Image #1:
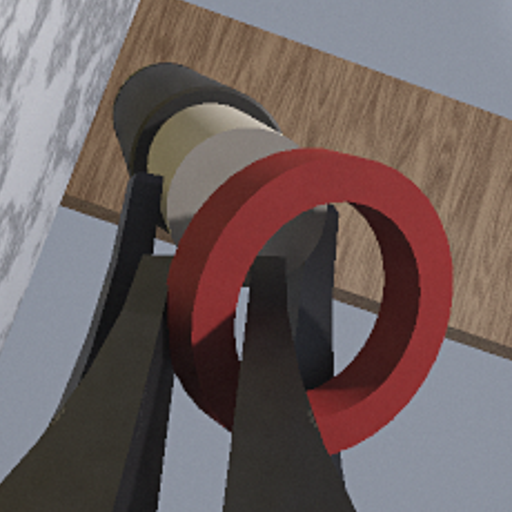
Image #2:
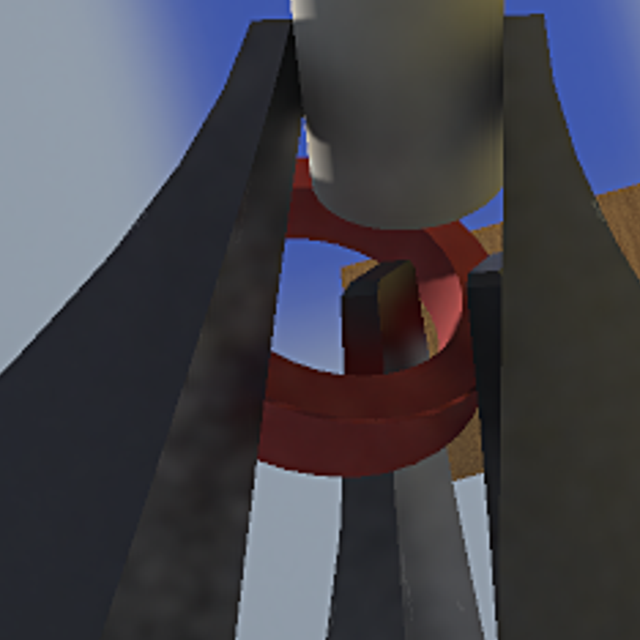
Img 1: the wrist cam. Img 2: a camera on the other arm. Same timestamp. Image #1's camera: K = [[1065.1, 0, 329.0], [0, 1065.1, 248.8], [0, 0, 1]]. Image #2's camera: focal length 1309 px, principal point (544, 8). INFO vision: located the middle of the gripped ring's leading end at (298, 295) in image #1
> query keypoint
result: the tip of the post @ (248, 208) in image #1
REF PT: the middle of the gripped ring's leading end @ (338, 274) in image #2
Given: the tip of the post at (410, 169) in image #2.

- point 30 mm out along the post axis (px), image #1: (294, 261)
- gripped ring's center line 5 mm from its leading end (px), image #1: (320, 305)
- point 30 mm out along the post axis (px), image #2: (426, 389)
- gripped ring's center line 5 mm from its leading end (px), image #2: (325, 310)
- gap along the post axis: 6.3 mm
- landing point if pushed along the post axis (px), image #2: (333, 222)
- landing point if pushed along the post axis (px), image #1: (288, 282)
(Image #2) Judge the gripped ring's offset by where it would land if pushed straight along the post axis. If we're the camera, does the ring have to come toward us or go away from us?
away from us
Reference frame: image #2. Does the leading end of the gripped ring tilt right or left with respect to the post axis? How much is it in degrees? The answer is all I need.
19.9 deg right
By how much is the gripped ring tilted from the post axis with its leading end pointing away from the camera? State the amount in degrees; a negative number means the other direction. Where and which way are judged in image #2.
-5.3
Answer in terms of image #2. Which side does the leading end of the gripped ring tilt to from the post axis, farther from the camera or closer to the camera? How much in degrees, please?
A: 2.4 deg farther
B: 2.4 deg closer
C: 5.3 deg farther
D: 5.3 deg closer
D
